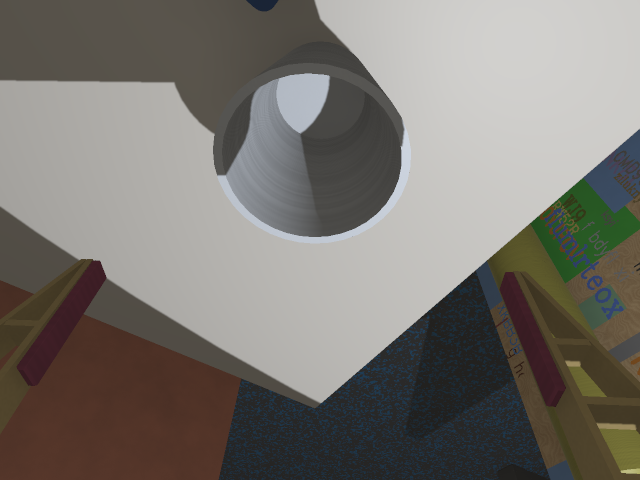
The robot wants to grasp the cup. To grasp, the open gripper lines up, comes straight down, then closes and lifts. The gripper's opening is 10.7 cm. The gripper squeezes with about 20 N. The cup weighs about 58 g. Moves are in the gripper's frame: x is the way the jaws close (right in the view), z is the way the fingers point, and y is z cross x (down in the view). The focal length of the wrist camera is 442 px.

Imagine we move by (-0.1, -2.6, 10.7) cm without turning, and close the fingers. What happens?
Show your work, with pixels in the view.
Open fingertips: (192, 61) and (442, 63)
Their height above the table: 4.0 cm
Way in: clear.
The fingers overlap it by 4.1 cm from their tips.
They meet a corner or a slope.
That's too steep for friction to hold.
Answer: It slips out as the fingers close.

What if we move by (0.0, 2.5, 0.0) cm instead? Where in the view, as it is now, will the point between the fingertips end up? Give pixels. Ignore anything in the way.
(301, 335)

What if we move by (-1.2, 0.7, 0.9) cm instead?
(263, 271)

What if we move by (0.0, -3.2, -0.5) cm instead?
(293, 177)

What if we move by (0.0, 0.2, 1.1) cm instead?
(302, 253)
